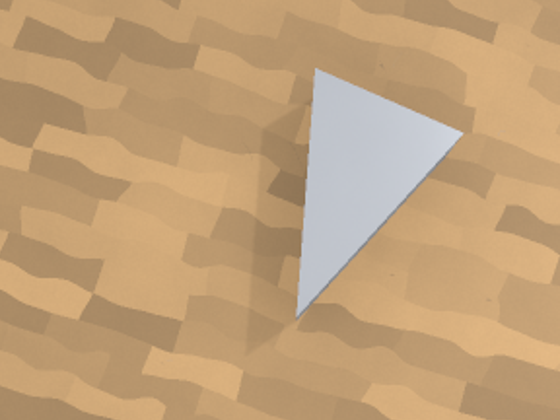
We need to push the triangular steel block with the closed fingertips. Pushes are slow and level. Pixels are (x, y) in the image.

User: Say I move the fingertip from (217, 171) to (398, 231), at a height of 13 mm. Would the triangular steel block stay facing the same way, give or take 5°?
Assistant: No

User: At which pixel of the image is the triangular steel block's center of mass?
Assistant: (355, 182)
